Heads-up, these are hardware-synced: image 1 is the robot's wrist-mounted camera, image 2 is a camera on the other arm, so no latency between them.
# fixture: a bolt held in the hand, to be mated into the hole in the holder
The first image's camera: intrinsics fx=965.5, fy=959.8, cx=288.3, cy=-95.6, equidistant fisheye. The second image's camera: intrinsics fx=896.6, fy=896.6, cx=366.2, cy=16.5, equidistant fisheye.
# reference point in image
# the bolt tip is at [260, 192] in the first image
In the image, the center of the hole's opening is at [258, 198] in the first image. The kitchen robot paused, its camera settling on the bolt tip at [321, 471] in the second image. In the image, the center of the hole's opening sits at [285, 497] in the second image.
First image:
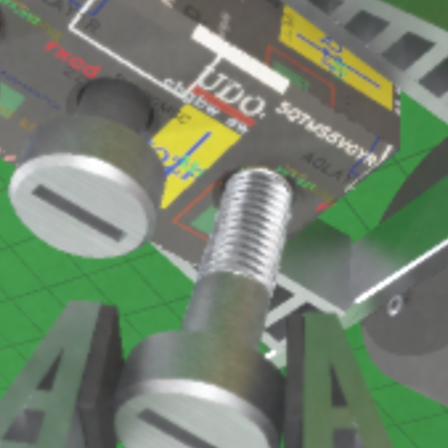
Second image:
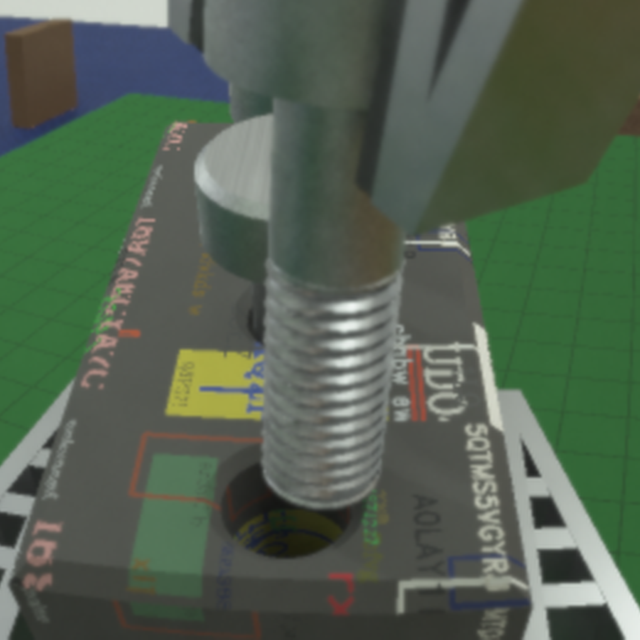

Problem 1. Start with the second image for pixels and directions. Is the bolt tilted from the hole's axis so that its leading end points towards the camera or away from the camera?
towards

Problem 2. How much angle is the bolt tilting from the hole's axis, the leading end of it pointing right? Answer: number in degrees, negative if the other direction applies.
-3.9

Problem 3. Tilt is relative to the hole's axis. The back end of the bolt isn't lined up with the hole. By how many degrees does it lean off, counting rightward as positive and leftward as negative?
+3.9°

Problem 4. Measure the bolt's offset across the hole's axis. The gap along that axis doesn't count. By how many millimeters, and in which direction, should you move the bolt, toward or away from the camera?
2 mm toward the camera

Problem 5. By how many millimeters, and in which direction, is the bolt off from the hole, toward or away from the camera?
2 mm away from the camera

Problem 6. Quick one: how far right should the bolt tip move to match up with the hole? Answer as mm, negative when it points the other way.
-4
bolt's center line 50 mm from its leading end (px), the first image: [196, 421]
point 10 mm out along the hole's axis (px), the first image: [252, 240]
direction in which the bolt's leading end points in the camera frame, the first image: [0.14, -0.37, 0.92]
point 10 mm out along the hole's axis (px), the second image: [281, 434]
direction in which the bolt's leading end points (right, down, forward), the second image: [-0.07, 0.97, 0.25]
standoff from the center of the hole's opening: 2 mm
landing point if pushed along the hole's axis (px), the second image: [321, 485]
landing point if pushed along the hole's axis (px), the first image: [261, 183]
